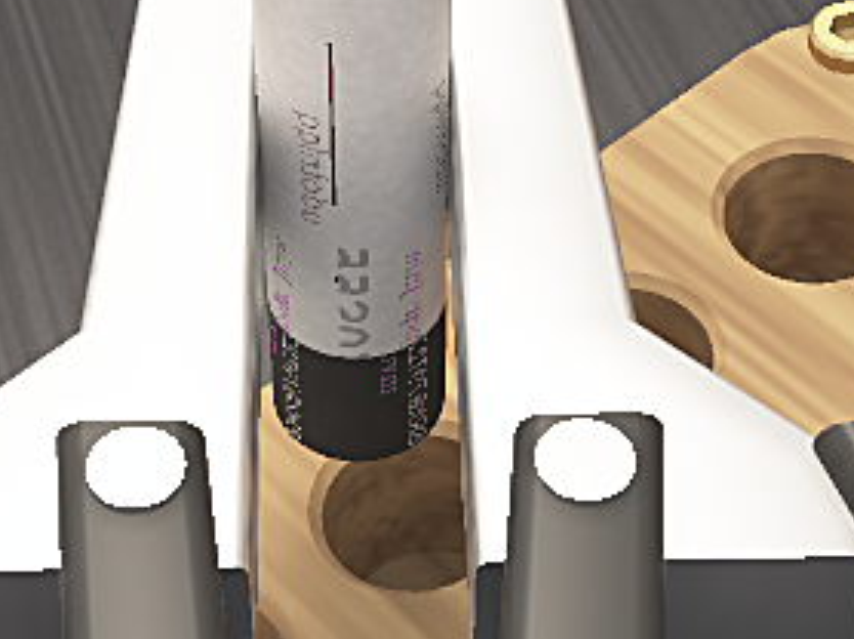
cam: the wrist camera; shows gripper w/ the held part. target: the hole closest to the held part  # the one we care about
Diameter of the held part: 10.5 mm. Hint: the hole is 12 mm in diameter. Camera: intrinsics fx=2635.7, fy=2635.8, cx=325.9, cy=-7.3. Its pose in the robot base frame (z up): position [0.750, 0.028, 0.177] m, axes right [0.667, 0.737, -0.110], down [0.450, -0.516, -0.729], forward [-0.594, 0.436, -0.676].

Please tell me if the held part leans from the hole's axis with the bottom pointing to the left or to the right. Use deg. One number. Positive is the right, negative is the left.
-5
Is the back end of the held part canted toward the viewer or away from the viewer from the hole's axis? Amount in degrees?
toward, 1°
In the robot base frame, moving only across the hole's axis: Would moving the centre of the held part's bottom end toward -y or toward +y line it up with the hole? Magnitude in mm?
+y, 1 mm
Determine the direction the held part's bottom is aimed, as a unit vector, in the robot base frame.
[-0.06, -0.06, -1.00]
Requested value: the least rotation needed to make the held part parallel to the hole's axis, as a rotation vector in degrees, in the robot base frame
[4, -4, 0]
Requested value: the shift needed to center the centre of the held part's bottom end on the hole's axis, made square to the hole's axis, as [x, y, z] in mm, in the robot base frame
[3.1, 0.7, 0.0]
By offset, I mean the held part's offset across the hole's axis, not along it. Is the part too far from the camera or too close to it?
Too far from the camera, by 2 mm.
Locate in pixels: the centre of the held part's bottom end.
[359, 395]
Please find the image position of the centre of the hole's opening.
[415, 503]
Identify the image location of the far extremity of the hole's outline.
[402, 428]
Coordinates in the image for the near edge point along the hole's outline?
[427, 583]
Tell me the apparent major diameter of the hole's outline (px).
191 px
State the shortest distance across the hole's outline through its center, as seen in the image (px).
156 px
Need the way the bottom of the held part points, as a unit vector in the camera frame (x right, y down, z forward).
[0.02, 0.73, 0.68]
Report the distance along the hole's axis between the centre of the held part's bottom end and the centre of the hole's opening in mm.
9 mm
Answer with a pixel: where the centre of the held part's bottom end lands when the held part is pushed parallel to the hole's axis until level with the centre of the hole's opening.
[373, 483]
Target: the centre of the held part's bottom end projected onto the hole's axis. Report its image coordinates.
[402, 416]
